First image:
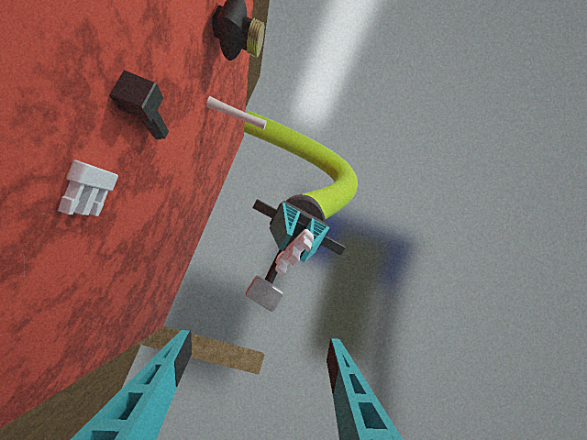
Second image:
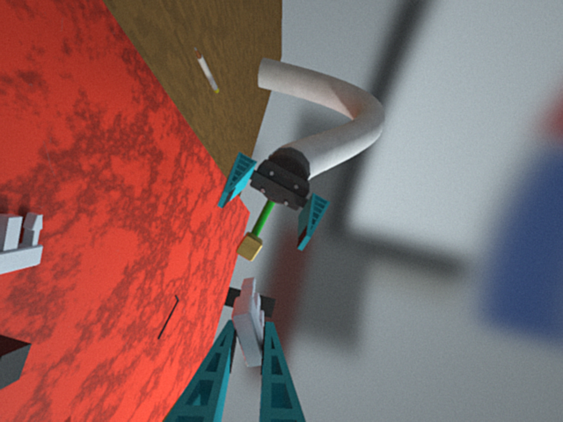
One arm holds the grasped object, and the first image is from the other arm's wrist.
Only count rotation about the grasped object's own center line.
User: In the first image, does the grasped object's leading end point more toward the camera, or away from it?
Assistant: toward
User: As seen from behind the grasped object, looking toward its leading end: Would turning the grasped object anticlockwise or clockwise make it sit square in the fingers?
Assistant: clockwise
